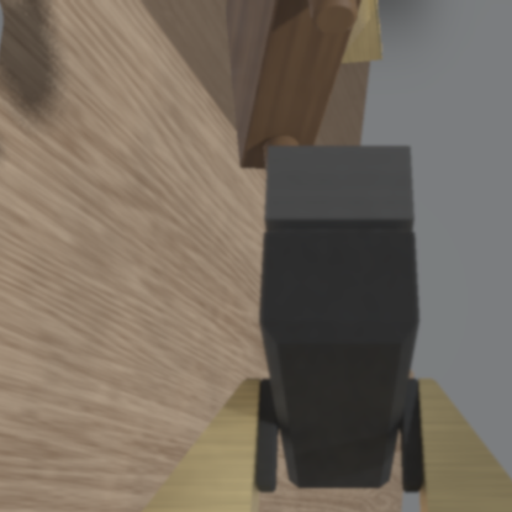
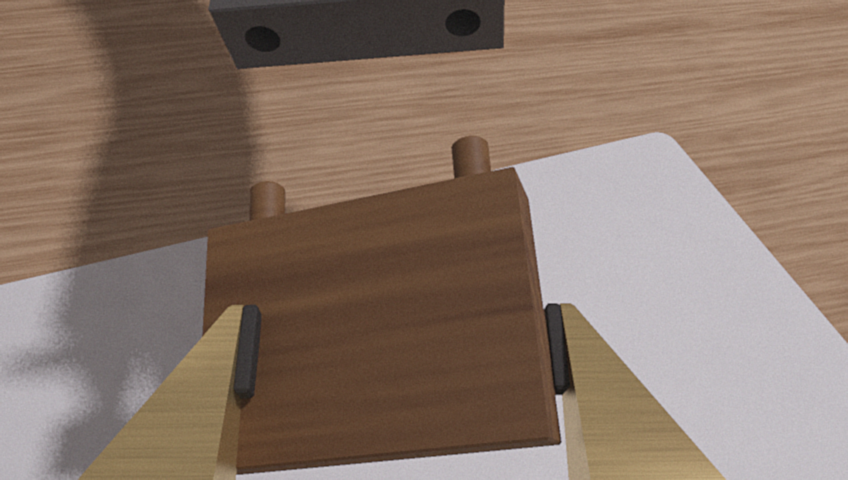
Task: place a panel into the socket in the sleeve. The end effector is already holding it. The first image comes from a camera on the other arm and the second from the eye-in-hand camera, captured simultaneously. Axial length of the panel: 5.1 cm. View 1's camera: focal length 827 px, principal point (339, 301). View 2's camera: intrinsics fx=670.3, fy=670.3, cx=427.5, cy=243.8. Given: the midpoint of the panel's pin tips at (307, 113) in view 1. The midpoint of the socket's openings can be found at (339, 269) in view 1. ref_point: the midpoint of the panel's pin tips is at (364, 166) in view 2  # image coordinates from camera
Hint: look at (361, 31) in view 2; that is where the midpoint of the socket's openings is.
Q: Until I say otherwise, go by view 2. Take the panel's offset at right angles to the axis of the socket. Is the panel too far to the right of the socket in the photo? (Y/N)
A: Y
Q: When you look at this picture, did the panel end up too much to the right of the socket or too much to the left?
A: right
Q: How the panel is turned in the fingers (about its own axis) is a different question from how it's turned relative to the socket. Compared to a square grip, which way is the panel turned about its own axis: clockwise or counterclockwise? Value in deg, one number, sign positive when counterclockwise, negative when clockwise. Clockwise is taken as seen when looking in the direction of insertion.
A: 20
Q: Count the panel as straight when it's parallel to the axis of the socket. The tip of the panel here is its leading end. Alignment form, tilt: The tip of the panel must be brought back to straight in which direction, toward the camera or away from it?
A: The tip must be brought back 7° away from the camera.
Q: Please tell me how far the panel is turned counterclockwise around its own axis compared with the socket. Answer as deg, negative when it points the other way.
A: 13
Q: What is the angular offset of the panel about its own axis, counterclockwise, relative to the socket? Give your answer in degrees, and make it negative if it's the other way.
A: 13
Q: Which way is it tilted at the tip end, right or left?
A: left
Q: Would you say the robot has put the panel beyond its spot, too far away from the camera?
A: Yes
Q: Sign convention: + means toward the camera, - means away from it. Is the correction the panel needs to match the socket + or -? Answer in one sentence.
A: The correction is +.
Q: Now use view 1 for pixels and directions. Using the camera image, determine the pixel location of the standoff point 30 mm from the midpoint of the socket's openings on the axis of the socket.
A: (339, 107)
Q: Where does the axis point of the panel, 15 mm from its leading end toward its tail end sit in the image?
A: (297, 42)
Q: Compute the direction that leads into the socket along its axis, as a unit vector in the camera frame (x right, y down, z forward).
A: [0.00, 0.88, -0.48]
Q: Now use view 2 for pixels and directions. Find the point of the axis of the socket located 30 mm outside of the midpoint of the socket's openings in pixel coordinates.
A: (357, 157)
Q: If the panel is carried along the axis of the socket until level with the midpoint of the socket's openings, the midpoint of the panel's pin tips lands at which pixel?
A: (367, 49)
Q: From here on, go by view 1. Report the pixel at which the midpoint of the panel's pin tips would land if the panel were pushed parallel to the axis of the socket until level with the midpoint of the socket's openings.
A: (303, 268)
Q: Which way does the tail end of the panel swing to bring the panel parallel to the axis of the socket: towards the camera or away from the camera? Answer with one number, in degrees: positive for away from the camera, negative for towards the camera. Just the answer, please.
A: 2
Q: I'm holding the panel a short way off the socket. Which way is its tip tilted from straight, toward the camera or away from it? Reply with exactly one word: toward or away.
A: away
